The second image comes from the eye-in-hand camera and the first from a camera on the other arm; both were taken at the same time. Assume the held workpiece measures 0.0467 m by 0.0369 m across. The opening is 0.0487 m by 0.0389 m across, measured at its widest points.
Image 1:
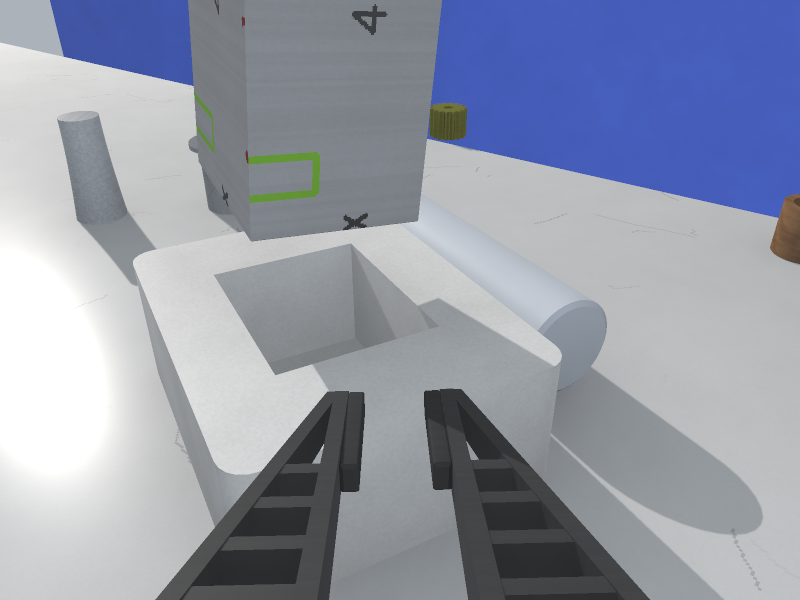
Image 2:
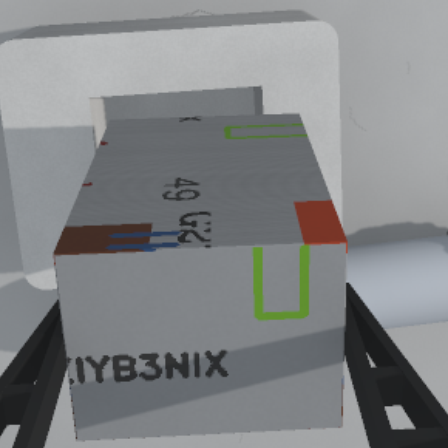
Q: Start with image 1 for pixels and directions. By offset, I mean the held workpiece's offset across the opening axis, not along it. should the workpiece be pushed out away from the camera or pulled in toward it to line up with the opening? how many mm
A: pulled in toward the camera, 6.7 mm
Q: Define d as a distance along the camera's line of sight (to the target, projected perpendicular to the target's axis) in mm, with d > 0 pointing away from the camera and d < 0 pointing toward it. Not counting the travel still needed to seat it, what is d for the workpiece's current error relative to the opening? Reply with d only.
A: 6.7
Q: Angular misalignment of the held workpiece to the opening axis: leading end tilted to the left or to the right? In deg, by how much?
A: 5.3° left
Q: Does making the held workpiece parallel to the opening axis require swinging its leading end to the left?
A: No
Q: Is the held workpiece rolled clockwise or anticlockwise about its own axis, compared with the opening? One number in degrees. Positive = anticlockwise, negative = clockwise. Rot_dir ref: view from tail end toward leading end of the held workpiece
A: -1.6
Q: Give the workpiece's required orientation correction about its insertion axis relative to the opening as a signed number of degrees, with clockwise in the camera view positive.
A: -1.6°
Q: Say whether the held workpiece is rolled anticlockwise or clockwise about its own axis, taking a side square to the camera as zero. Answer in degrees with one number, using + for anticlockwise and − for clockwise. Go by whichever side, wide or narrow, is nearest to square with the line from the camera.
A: +19.5
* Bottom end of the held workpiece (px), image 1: [301, 190]
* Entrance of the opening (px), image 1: [319, 298]
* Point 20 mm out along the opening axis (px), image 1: [313, 223]
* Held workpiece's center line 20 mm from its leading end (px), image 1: [302, 103]
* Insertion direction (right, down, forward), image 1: [0.00, 0.86, 0.51]
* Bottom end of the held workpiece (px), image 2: [207, 184]
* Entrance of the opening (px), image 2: [181, 157]
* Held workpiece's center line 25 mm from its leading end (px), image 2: [207, 230]
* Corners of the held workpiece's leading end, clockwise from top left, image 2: [109, 119], [299, 113], [298, 245], [121, 252]
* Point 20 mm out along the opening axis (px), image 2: [180, 179]
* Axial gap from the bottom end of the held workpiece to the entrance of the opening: 25.5 mm
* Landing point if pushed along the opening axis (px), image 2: [205, 156]
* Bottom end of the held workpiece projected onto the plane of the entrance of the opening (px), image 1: [309, 286]
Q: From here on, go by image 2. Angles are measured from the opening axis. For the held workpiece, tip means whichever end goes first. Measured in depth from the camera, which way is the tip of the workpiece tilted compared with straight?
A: Toward the camera
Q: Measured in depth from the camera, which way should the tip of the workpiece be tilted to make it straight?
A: Away from the camera
